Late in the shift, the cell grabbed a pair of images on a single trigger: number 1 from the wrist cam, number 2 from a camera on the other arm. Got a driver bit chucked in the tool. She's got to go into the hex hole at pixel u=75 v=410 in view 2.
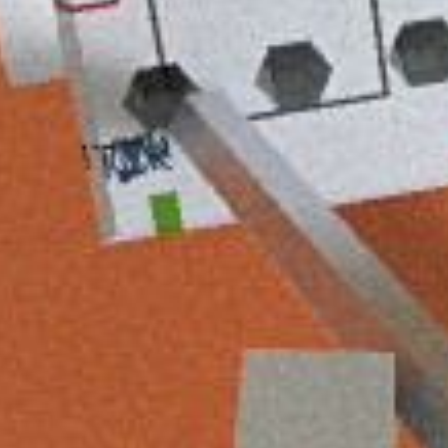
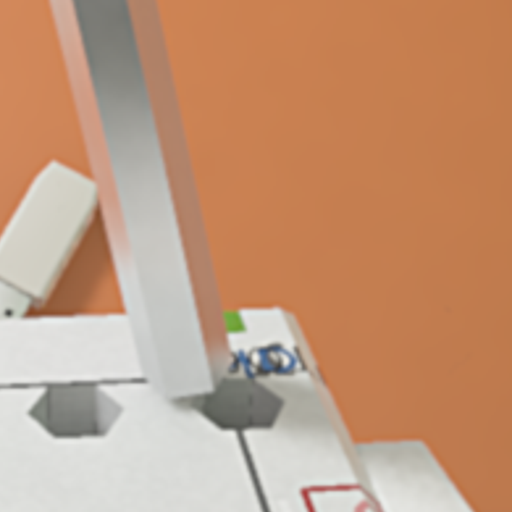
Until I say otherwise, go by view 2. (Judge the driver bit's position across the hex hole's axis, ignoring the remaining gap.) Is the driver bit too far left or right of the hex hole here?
right

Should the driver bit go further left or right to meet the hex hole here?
left

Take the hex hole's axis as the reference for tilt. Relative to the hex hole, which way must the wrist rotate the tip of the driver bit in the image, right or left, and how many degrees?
Left, 12.8 degrees

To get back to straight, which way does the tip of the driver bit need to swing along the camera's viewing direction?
Toward the camera

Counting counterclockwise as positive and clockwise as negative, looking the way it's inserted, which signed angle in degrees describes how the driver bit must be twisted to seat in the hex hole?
6.6°

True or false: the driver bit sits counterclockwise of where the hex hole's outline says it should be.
False.

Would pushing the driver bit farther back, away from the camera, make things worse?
Yes

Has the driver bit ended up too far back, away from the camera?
Yes

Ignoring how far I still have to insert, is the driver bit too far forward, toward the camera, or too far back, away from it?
It's too far back.
